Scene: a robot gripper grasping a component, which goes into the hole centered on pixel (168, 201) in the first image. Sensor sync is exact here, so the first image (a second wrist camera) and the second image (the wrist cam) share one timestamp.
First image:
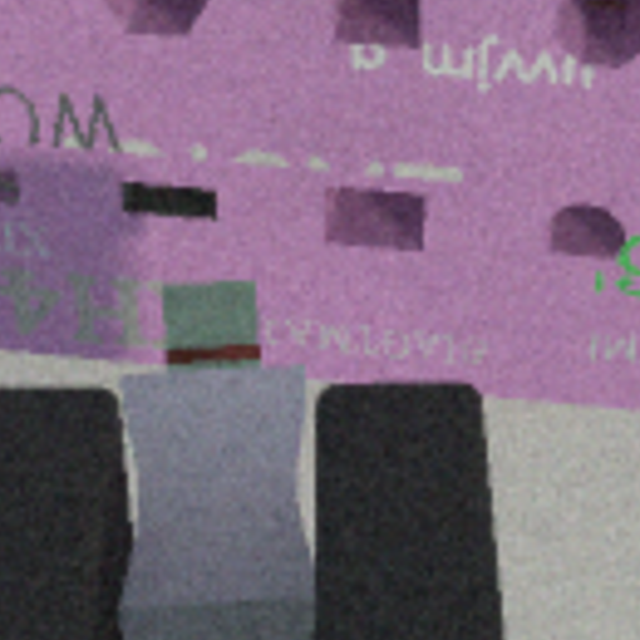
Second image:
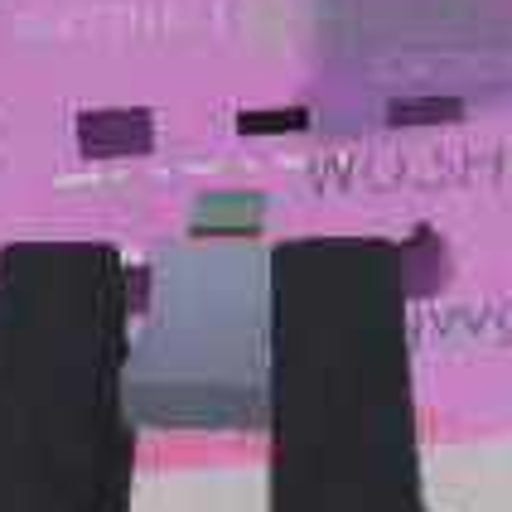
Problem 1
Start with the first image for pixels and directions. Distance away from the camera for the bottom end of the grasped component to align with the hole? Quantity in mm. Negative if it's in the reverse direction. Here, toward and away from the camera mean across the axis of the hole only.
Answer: 3.3
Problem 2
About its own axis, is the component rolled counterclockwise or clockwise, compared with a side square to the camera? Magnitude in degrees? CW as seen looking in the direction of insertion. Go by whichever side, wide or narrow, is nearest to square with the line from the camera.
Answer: Counterclockwise, 1°
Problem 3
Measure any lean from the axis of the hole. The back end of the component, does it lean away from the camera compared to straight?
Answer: No
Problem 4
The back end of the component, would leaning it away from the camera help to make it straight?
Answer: Yes
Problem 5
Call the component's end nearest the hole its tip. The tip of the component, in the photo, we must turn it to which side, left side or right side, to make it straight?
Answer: right
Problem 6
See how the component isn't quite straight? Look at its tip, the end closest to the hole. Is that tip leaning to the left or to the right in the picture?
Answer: Left
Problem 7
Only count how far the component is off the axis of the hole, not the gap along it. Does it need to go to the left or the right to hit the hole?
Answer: left
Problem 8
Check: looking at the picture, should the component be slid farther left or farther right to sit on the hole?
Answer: Farther left
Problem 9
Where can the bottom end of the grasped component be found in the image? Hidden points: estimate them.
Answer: (210, 292)
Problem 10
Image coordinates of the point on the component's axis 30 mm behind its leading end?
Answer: (222, 597)
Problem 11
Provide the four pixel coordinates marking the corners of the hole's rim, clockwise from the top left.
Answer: (121, 183), (214, 191), (215, 219), (124, 210)
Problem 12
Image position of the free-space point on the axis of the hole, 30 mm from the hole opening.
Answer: (74, 477)
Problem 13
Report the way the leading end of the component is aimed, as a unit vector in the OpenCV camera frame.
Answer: [-0.09, -0.69, 0.72]
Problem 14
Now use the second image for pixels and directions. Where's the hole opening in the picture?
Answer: (273, 121)
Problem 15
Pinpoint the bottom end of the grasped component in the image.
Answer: (232, 197)
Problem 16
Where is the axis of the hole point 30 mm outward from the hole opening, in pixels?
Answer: (326, 270)
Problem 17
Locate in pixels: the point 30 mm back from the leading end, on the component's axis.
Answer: (197, 387)
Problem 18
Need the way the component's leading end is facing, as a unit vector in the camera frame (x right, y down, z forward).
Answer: [0.04, -0.57, 0.82]
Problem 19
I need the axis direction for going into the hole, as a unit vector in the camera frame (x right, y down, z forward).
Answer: [-0.18, -0.53, 0.83]
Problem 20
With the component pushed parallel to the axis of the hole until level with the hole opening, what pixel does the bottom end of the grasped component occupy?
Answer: (217, 141)
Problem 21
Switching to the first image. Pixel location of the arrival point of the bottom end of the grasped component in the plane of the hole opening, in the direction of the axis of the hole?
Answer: (241, 188)
